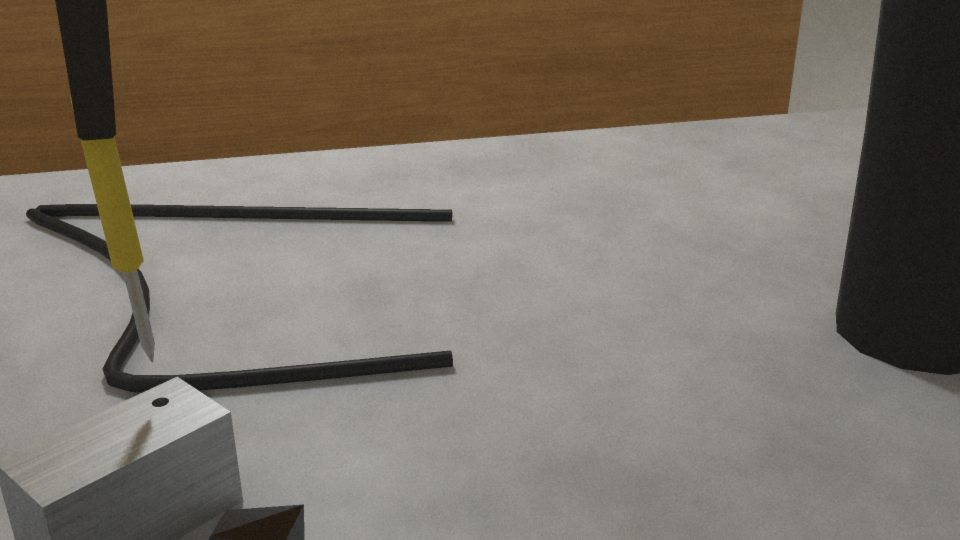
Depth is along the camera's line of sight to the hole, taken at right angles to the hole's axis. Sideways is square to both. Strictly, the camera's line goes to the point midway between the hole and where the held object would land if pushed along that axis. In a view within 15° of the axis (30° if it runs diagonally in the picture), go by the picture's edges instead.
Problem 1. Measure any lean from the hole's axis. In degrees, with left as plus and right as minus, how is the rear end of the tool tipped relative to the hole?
+3.2°
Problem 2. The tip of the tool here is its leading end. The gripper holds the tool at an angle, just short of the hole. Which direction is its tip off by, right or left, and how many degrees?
Right, 3.2 degrees
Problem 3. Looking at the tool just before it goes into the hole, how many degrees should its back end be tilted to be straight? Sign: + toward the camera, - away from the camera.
+6.0°
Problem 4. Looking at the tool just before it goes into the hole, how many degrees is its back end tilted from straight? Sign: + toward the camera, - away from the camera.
-6.0°
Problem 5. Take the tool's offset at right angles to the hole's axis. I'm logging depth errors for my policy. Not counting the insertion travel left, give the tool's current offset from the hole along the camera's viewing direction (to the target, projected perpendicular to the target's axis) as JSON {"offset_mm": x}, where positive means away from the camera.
{"offset_mm": 3.6}
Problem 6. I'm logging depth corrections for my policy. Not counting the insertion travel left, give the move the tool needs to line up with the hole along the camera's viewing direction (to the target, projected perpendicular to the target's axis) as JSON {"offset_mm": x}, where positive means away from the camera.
{"offset_mm": -3.6}
